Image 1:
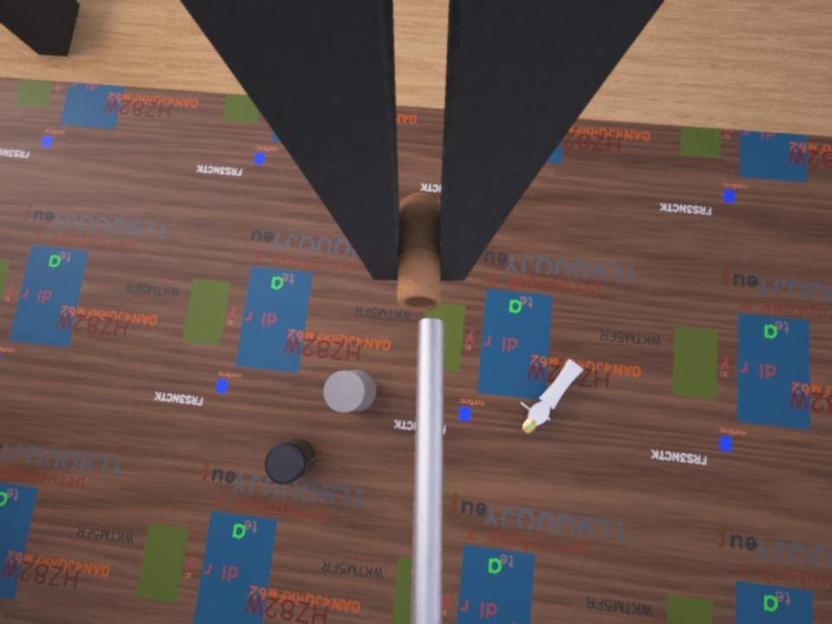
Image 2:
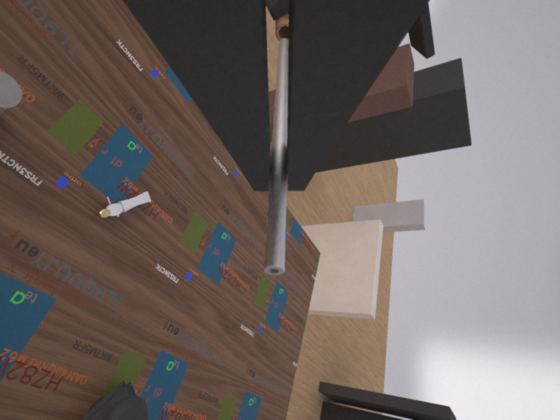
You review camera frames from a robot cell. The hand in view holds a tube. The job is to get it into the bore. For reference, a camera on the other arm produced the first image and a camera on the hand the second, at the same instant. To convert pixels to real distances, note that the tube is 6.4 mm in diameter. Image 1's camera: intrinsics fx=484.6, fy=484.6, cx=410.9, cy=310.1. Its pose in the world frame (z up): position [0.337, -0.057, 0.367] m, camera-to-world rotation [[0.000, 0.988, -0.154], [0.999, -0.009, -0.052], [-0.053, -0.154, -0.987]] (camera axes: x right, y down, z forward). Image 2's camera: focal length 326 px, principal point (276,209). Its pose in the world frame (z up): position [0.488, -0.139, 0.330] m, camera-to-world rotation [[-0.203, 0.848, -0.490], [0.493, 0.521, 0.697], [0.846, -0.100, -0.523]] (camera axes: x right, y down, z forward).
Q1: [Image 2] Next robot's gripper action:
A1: Swing the tube's tail end 2° right, pivoting on its tip. Shift the tube 1 mm right and 4 mm towards the camera. Then guide it straight in.
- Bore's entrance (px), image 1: (418,303)
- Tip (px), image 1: (431,322)
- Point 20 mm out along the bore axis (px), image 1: (418,383)
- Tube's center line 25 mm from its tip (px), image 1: (429,425)
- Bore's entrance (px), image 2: (285,33)
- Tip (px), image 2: (284,43)
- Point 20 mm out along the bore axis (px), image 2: (285,52)
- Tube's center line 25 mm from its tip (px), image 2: (283,68)
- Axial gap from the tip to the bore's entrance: 4 mm
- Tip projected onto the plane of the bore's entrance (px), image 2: (284,40)
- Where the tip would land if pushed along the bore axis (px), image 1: (431,307)
